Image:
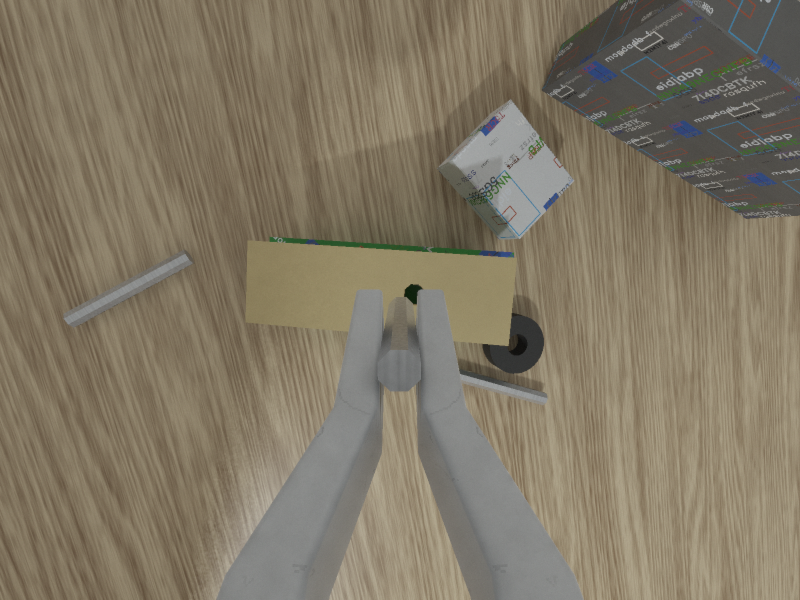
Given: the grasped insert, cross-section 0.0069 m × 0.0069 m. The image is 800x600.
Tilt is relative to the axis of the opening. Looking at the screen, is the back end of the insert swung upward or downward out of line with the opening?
downward

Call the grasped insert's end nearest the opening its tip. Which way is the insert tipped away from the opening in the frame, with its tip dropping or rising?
rising

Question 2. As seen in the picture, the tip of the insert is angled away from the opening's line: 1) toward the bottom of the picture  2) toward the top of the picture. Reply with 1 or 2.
2

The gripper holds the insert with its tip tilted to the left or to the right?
The tip is tilted to the left.

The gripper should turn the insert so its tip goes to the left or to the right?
So the tip goes to the right.
